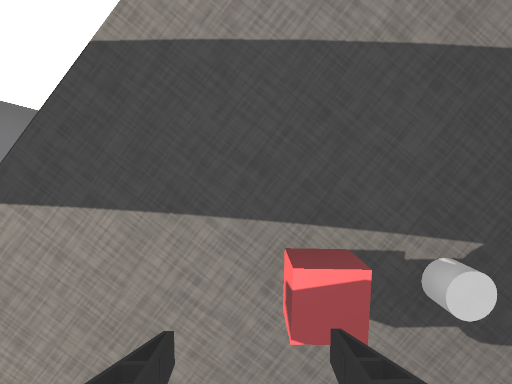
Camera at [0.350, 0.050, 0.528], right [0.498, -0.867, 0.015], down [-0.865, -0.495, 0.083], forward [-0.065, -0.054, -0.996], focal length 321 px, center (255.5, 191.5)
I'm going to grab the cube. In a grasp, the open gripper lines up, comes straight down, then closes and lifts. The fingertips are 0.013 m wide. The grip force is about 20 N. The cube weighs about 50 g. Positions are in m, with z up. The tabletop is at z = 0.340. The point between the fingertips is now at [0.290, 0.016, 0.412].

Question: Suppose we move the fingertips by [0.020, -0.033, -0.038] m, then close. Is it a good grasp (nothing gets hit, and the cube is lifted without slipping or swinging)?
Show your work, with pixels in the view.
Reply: Open fingertips: [270, 301] and [388, 300]
Their height above the table: 0.034 m
Way in: clear.
The fingers overlap it by 0.004 m from their tips.
Width at the pads: 0.037 m
Once gripped, the pads press on it head-on.
Weight: about 50 g
Center of mass: [322, 292], 0.002 m horizontally from the middle of where it's gripped
The pads can hold that.
Answer: Yes.

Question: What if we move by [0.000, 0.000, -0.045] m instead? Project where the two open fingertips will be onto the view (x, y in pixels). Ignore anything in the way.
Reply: [195, 298] and [308, 296]
